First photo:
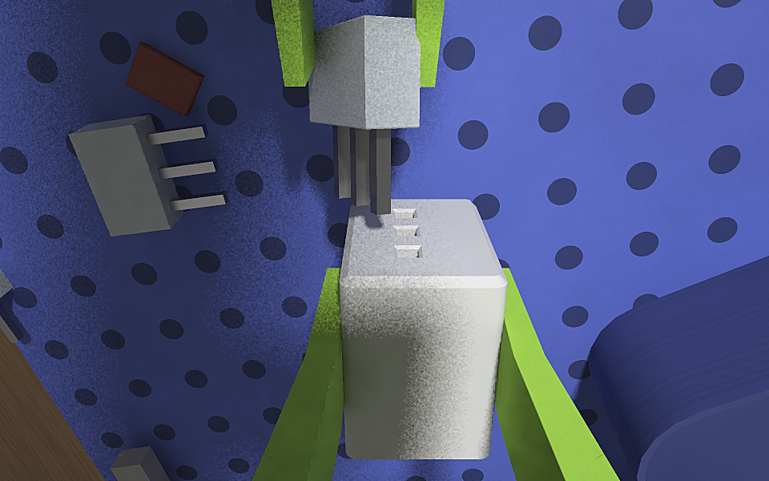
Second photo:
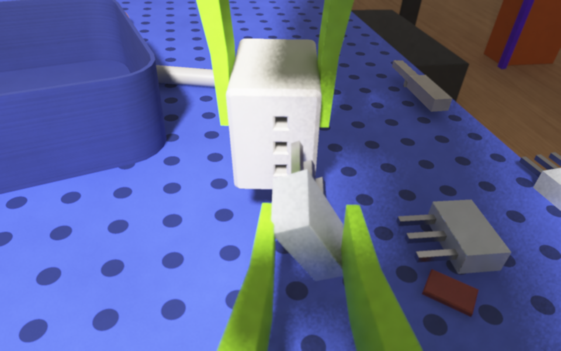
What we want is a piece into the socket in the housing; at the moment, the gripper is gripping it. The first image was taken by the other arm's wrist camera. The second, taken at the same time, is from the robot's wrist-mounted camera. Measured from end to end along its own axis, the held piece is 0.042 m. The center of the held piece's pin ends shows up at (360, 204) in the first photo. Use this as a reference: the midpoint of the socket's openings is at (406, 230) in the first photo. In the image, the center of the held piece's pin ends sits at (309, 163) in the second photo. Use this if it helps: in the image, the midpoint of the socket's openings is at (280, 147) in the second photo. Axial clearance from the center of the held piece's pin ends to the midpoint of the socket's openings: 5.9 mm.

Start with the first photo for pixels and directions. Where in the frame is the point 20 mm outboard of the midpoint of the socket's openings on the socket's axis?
(407, 153)
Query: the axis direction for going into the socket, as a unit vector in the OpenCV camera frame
[0.00, 0.91, 0.41]
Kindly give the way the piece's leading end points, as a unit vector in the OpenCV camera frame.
[0.00, 0.97, 0.25]
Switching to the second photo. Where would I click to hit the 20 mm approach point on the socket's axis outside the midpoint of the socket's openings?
(279, 179)
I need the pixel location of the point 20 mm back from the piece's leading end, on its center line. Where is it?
(310, 203)
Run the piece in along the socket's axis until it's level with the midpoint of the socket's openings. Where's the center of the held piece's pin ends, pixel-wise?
(308, 154)
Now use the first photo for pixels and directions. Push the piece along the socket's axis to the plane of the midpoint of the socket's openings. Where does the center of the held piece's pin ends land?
(360, 225)
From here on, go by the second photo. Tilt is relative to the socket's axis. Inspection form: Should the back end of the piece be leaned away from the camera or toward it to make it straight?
The back end should be leaned 10° toward the camera.
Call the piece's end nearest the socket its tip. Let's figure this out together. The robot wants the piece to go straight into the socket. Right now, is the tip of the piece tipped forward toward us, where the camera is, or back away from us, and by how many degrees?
Forward toward us, 10 degrees.
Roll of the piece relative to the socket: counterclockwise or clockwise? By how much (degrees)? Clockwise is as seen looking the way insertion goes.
26 degrees counterclockwise
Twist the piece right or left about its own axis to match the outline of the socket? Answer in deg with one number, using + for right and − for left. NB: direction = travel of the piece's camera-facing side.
+26
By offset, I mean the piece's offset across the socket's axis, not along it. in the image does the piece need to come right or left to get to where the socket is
left
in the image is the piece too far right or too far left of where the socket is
too far right
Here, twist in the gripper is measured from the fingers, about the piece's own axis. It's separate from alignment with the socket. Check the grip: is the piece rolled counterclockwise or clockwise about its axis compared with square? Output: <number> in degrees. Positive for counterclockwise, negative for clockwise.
+26
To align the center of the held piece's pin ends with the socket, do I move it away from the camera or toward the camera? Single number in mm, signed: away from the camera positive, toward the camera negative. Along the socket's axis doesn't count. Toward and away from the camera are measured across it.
-4
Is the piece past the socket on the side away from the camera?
Yes
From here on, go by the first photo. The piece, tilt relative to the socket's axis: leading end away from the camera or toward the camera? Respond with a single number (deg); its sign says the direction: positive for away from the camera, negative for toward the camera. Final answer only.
-10
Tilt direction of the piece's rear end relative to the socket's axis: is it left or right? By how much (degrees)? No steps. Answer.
0 degrees
